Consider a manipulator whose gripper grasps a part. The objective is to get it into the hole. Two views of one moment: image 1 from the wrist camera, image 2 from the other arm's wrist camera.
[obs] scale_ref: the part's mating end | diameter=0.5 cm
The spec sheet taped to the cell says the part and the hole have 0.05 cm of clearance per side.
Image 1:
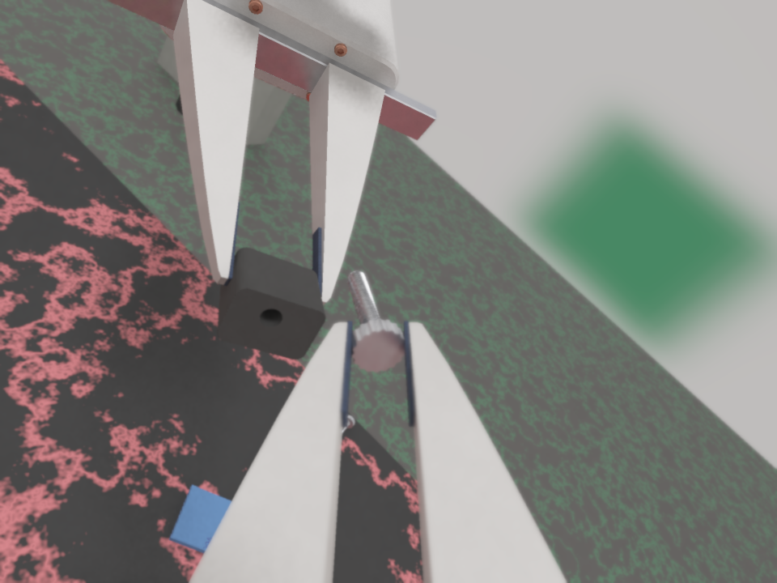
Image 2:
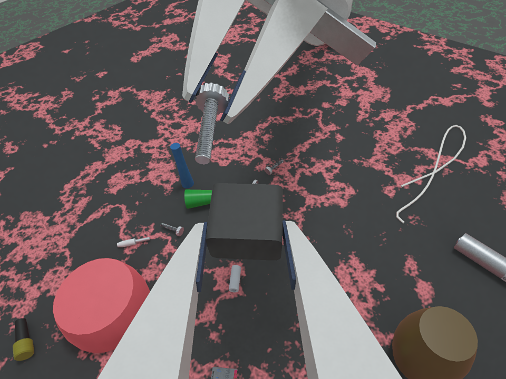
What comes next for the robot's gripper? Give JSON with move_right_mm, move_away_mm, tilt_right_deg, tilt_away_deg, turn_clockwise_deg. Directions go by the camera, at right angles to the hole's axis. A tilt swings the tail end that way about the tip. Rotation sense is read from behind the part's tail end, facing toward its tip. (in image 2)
{"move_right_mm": 17.9, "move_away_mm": 17.1, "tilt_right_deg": 0, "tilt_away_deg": 0, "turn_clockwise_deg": 0}
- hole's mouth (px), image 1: [271, 317]
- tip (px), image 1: [356, 278]
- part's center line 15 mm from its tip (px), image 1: [366, 312]
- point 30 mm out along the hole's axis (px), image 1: [277, 400]
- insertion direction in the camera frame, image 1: [-0.21, -0.56, 0.80]
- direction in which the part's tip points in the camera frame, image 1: [-0.21, -0.56, 0.80]
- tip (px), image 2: [202, 160]
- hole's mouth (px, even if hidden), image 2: [251, 193]
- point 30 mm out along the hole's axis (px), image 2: [255, 131]
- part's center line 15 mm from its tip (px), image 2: [208, 125]
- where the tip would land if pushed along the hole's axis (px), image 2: [202, 160]
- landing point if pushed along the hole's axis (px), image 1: [355, 278]
